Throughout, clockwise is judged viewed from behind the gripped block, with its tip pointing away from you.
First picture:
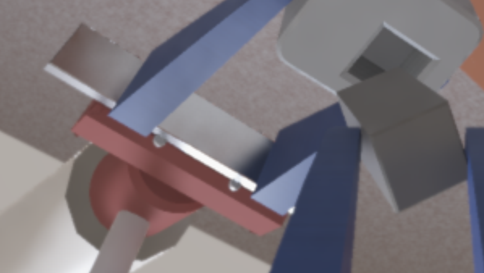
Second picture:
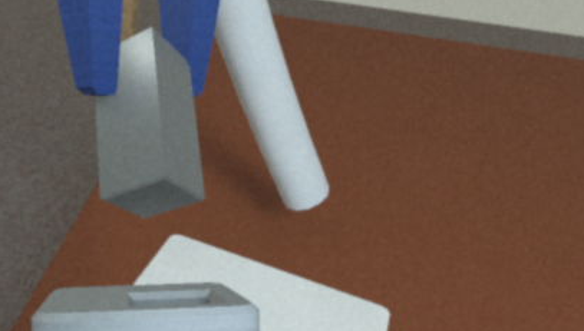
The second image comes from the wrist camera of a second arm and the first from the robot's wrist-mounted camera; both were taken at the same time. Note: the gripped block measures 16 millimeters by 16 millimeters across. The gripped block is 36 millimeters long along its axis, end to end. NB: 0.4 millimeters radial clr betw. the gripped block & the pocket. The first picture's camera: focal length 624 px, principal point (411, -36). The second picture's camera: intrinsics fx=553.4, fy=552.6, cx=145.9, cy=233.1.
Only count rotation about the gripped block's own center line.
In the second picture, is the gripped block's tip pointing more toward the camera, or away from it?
Toward
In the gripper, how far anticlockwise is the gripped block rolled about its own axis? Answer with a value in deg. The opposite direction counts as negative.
+19
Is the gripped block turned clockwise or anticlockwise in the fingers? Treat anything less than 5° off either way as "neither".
Anticlockwise
